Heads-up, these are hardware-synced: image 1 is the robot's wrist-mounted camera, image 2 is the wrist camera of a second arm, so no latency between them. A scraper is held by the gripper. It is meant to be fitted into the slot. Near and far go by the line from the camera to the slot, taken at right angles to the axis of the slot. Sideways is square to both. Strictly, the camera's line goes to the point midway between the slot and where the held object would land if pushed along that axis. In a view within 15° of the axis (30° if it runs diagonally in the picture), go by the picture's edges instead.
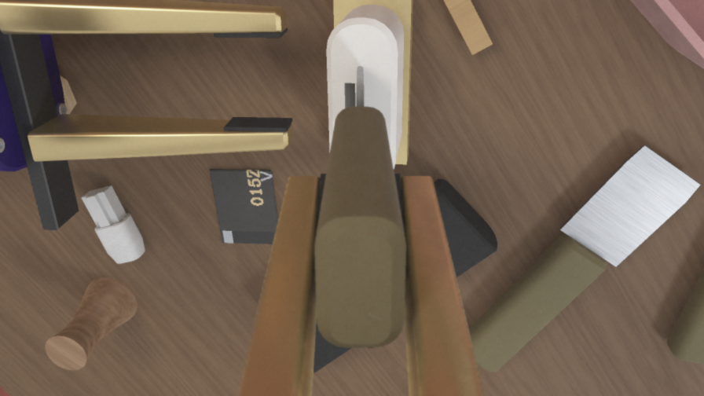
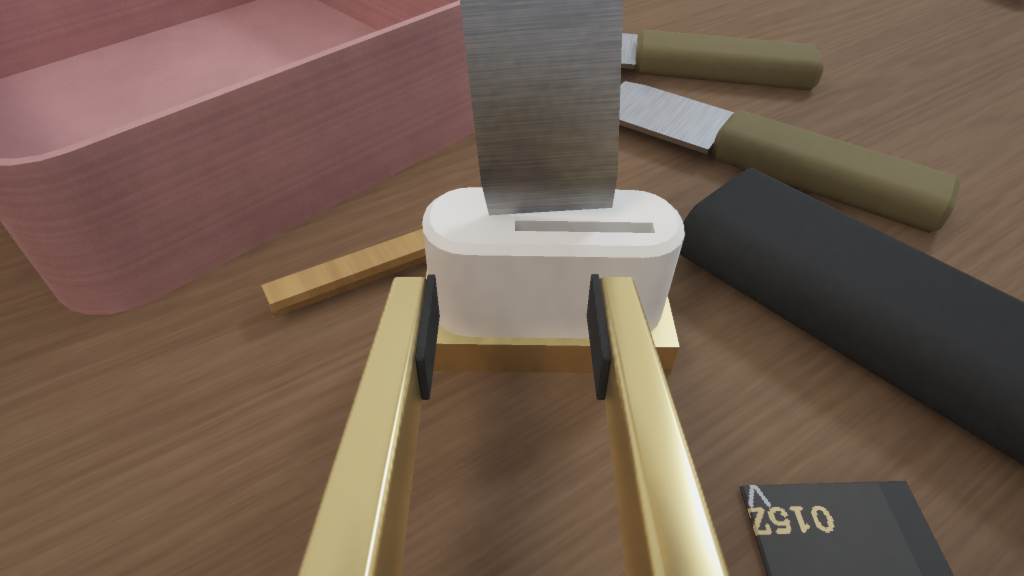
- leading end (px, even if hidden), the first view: [360, 107]
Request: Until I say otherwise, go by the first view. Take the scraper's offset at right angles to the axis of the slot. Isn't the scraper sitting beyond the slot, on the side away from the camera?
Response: No
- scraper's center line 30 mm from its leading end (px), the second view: [544, 69]
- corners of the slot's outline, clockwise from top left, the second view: [514, 220], [652, 222], [655, 233], [514, 230]
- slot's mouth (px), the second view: [584, 226]
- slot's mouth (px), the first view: [350, 127]
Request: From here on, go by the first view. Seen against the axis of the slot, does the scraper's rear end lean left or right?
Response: right
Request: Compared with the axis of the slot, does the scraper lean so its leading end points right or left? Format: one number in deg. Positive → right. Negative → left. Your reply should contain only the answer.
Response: -5
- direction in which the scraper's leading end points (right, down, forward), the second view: [0.08, 0.78, 0.62]
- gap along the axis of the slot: 1.4 mm
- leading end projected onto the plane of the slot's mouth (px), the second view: [549, 215]
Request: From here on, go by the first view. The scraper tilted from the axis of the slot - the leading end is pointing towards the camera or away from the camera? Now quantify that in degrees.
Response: away, 8°
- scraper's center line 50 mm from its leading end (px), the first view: [360, 153]
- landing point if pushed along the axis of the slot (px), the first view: [360, 106]
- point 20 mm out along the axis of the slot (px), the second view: [595, 144]
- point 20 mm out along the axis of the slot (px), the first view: [340, 149]
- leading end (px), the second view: [550, 210]
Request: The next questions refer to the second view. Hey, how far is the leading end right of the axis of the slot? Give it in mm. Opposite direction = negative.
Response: -7.6
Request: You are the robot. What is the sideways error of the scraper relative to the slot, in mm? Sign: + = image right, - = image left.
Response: -7.6 mm
